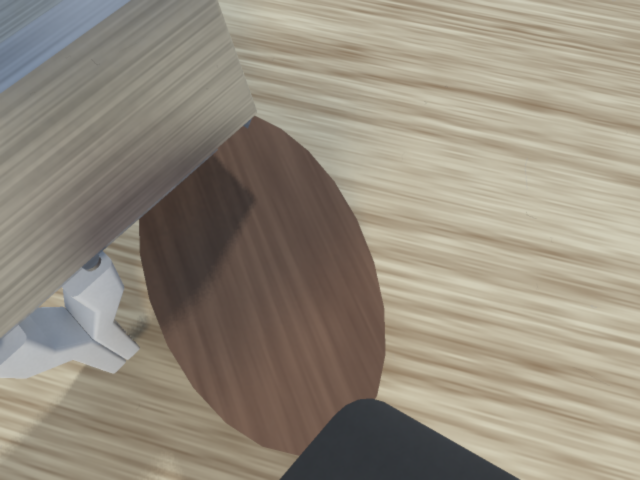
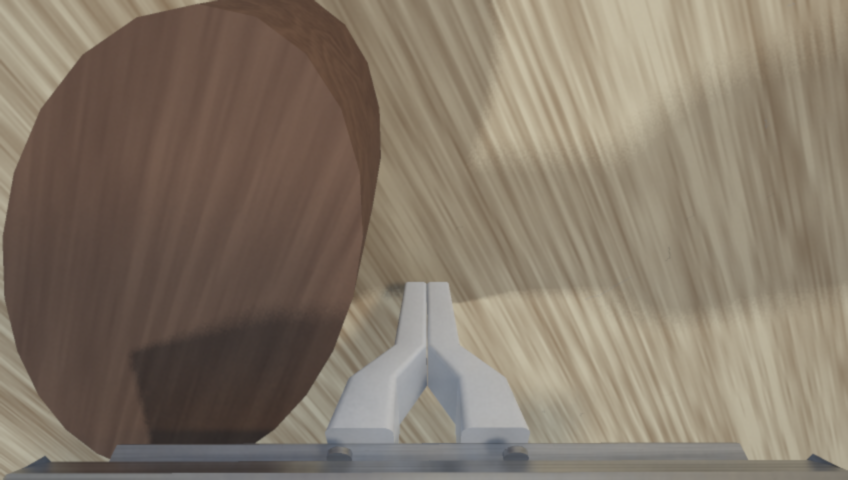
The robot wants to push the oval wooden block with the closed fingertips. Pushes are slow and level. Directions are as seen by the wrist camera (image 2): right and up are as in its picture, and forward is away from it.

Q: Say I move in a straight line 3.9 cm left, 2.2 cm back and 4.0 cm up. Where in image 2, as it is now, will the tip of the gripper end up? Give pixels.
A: [266, 152]

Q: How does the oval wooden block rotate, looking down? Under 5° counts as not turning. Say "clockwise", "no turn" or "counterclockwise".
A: counterclockwise
